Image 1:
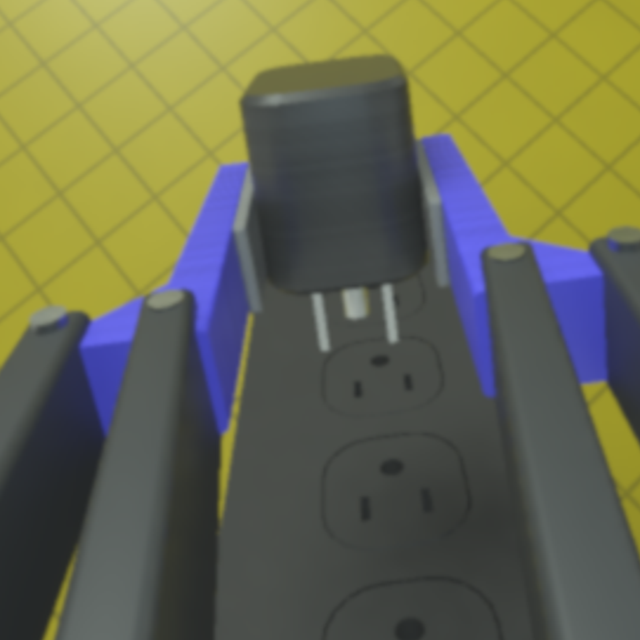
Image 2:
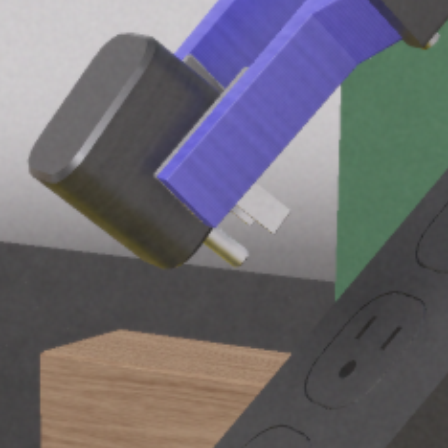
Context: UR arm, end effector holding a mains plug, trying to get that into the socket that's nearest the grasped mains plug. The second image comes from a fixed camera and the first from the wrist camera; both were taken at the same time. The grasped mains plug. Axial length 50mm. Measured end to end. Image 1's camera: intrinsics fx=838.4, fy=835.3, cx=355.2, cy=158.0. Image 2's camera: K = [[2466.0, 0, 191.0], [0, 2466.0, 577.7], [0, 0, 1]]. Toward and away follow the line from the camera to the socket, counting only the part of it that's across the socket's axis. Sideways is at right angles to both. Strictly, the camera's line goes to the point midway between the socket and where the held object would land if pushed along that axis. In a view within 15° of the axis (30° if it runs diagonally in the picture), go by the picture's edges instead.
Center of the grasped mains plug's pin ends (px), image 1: (358, 328)
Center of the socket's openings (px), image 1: (394, 486)
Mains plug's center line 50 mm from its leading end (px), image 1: (323, 75)
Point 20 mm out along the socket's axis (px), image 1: (382, 408)
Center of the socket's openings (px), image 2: (364, 349)
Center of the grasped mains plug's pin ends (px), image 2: (257, 237)
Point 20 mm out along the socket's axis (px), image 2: (308, 294)
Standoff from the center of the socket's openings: 40 mm
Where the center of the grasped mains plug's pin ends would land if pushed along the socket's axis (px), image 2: (369, 349)
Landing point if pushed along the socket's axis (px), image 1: (384, 489)
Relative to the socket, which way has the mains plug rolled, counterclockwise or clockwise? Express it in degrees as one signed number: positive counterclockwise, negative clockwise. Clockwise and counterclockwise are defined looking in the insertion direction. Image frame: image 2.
0.0
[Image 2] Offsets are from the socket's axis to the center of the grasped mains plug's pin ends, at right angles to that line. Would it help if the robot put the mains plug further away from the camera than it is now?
Yes
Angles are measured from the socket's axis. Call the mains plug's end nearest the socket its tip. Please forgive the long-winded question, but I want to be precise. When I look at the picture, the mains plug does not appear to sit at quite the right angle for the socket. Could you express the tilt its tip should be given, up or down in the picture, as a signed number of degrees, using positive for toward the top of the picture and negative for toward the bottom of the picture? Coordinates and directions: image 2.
-6.0°
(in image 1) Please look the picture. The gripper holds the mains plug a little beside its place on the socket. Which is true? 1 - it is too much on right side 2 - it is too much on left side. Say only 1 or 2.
2
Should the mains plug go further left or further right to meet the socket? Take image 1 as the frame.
right
